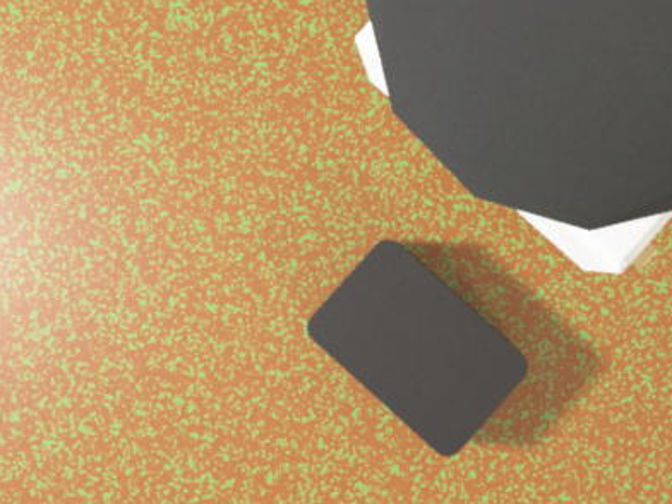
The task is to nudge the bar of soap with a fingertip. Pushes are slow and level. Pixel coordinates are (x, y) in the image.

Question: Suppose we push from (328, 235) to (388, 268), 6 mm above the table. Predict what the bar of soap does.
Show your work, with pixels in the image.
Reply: In the image, it goes mostly right.
The center of mass is at (418, 343).
The push's line passes above the center of mass.
Pushing right, above the center of mass, turns it clockwise.
Answer: It slides, and turns clockwise by about 5° (seen from above).
